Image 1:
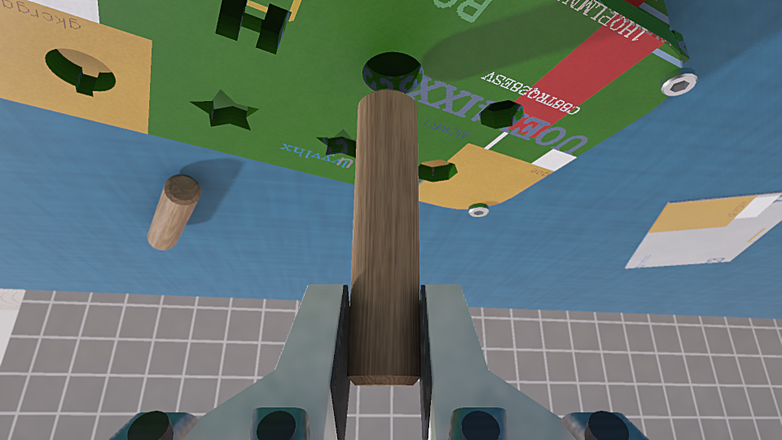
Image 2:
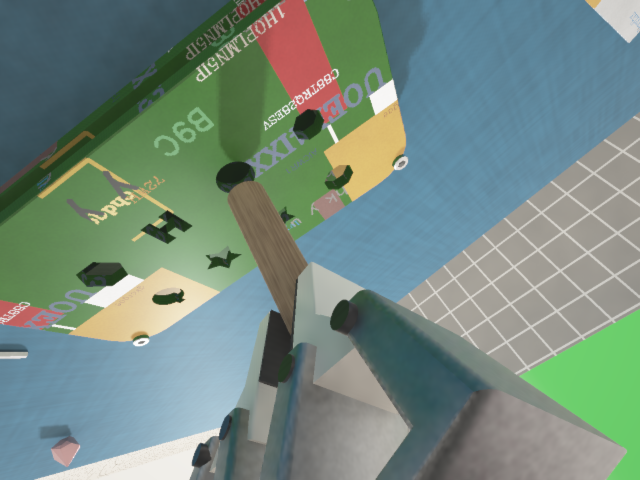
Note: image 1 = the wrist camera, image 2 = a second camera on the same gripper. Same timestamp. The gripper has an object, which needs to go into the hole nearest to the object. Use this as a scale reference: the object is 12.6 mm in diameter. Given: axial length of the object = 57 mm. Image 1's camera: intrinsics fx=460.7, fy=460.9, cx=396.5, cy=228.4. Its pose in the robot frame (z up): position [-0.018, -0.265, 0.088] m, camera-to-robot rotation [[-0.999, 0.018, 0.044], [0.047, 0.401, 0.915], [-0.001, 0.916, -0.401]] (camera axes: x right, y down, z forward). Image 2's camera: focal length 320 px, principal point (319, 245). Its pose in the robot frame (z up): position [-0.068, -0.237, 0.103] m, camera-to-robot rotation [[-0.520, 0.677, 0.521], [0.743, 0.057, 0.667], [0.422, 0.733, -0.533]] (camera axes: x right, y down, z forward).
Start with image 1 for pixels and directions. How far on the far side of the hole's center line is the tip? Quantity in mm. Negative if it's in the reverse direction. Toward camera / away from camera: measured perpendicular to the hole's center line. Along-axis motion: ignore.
1.9
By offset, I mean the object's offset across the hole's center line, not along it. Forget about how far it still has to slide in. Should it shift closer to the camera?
Yes
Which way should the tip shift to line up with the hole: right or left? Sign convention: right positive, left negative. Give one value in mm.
1.0
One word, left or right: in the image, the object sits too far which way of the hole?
left
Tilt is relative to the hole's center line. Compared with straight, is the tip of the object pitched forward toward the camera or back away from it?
The tip is pitched forward toward the camera.
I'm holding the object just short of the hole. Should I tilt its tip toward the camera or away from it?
Away from the camera.
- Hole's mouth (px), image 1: (392, 74)
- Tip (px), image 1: (387, 103)
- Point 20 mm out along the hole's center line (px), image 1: (392, 154)
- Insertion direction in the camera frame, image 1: [0.00, -0.92, 0.40]
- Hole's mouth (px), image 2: (235, 178)
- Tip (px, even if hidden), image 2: (244, 193)
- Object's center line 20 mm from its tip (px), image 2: (268, 238)
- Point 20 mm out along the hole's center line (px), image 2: (254, 219)
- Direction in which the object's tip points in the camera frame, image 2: [-0.46, -0.74, 0.49]
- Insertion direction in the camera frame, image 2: [-0.42, -0.73, 0.53]
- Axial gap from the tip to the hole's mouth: 6.0 mm
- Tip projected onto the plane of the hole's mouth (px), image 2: (239, 181)
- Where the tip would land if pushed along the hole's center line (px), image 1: (388, 81)
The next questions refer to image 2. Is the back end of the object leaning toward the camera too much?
No
